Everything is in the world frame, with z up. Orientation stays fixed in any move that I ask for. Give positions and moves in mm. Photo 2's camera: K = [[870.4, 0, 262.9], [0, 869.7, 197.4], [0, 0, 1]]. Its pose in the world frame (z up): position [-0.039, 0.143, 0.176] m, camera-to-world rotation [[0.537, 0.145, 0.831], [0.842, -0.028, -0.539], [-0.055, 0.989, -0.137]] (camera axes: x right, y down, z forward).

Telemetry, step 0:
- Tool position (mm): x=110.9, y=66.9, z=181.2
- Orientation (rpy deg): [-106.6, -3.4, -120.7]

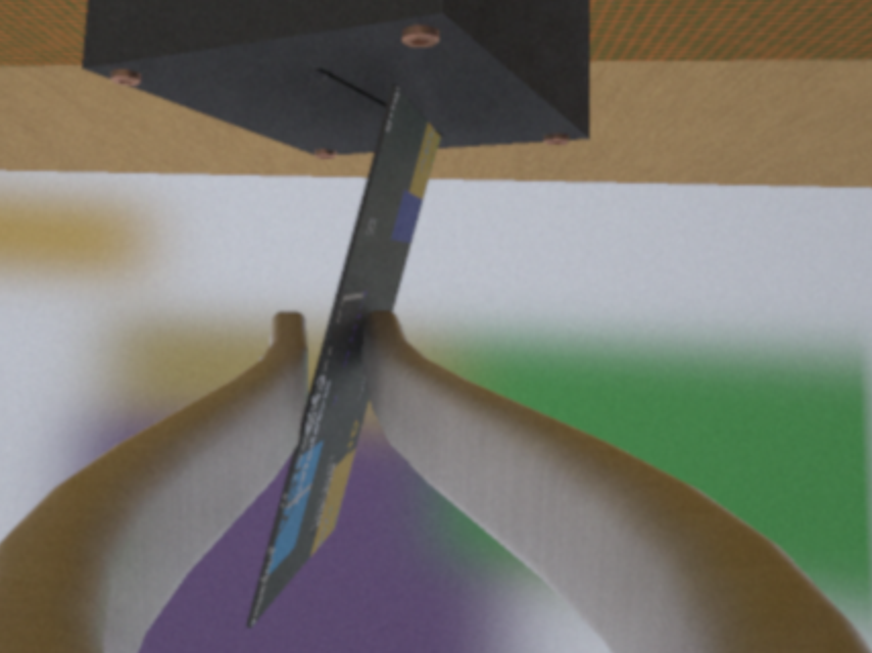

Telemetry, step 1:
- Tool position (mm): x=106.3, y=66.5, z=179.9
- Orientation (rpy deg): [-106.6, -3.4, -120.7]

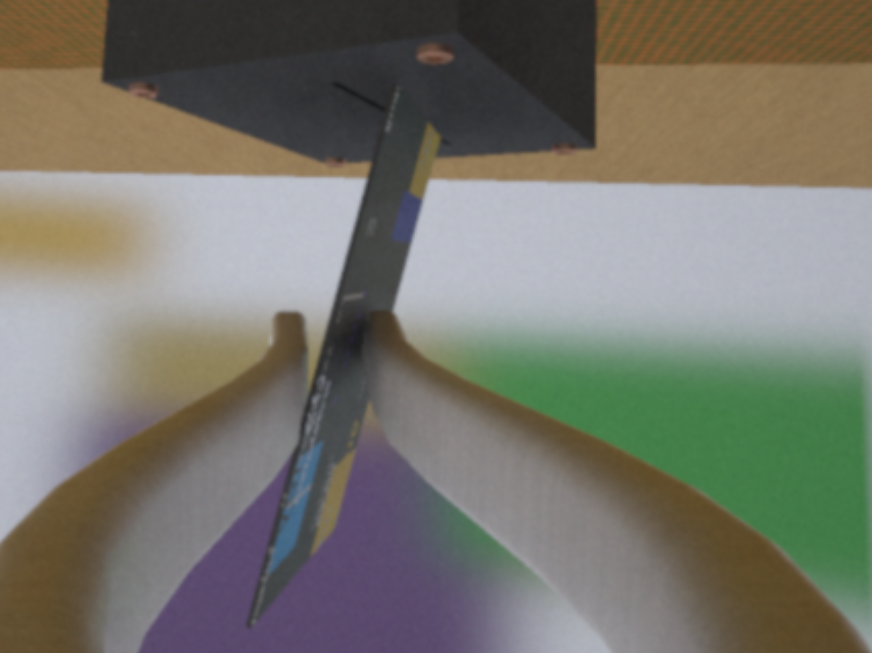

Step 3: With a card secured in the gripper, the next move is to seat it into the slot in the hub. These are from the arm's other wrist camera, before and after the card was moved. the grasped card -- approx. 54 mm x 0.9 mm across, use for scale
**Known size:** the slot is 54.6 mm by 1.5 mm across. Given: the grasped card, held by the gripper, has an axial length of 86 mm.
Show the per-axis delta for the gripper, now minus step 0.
x=-4.6, y=-0.4, z=-1.3
